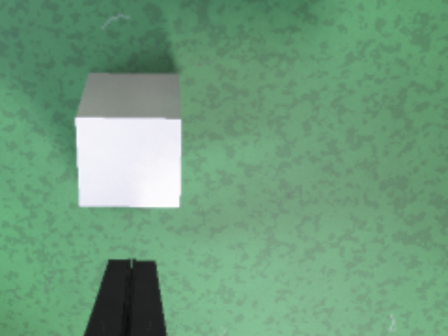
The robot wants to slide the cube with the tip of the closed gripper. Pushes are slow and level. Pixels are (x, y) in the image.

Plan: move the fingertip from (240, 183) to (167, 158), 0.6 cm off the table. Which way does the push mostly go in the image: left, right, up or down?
left

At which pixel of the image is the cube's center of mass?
(131, 136)

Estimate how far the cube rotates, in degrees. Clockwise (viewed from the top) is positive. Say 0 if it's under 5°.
7
